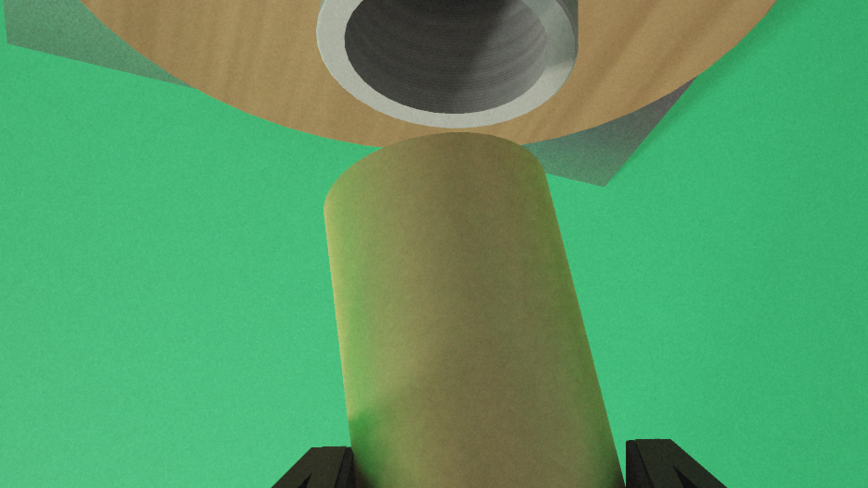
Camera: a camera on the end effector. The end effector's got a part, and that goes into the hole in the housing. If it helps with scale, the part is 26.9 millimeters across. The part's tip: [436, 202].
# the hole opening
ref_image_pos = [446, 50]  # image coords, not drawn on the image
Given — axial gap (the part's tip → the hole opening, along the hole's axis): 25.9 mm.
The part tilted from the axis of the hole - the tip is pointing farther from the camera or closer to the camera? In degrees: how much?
farther, 1°
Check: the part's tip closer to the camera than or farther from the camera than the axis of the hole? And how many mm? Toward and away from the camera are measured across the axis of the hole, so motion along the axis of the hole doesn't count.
closer, 2 mm
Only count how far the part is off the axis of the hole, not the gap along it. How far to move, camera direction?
2 mm away from the camera.
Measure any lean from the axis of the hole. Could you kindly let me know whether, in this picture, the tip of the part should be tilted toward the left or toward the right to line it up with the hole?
The tip should be tilted toward the right.
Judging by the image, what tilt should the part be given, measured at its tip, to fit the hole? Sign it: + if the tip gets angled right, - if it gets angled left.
13°
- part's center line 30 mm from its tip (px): [479, 438]
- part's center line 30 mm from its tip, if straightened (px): [415, 442]
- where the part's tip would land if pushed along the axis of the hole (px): [449, 38]
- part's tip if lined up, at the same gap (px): [432, 212]
